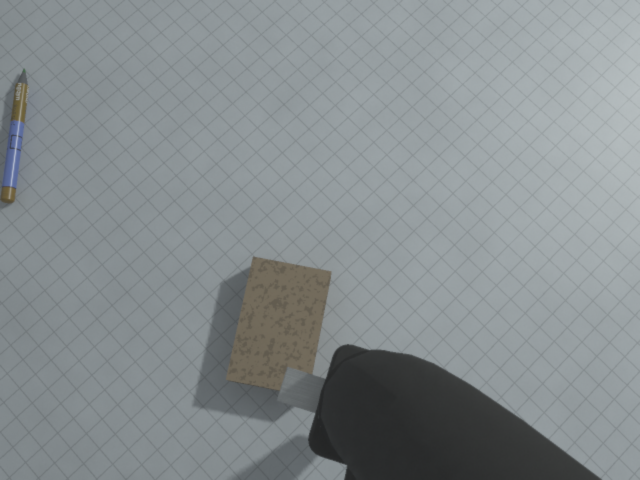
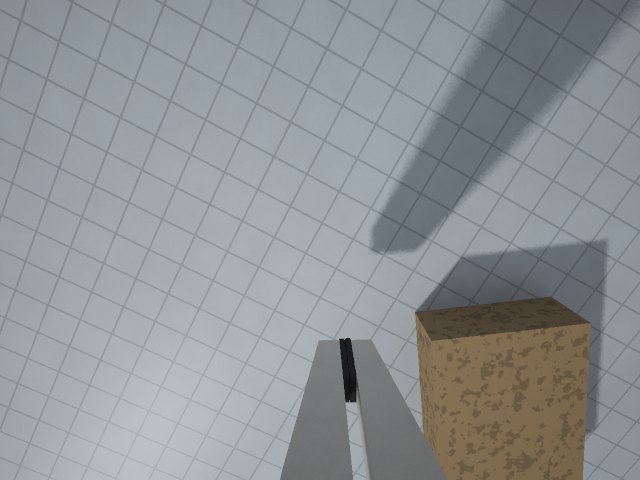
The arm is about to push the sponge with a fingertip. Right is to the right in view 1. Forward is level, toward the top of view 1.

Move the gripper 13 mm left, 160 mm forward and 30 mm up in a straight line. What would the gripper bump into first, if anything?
Nothing
